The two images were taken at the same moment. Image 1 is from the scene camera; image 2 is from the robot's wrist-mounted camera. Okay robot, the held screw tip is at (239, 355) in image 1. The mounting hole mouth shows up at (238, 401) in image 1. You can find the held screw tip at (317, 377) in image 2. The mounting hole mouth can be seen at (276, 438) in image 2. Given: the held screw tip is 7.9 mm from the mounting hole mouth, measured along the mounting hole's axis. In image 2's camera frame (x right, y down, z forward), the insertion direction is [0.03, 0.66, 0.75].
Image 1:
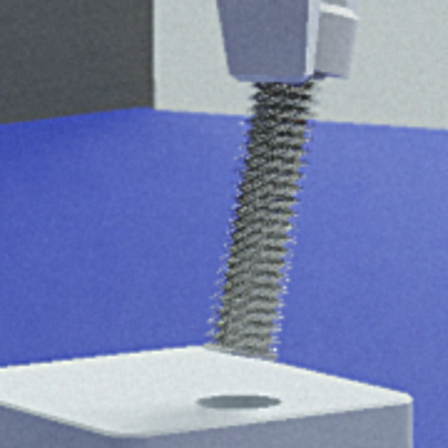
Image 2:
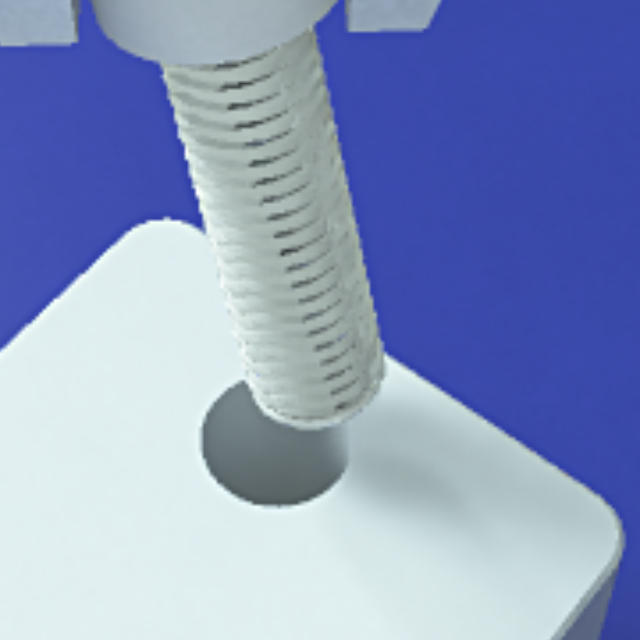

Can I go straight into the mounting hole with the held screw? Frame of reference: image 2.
No. Swing the held screw's tail end 10° to the right and 8° nearer to the camera, pivoting on its lower end. Move the held screw 3.5 mm to the left and 1.4 mm nearer to the camera. Then slide it straight in.
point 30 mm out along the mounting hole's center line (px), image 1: (236, 206)
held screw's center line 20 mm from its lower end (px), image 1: (261, 224)
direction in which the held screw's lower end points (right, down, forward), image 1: [-0.17, 0.98, 0.10]
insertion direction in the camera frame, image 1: [0.00, 0.97, 0.23]
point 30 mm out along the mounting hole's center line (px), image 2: (275, 234)
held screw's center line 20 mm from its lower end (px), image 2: (277, 213)
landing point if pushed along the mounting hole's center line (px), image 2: (316, 425)
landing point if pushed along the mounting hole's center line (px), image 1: (240, 406)
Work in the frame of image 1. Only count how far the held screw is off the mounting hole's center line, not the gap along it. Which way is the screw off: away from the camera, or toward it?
toward
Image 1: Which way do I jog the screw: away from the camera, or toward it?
away
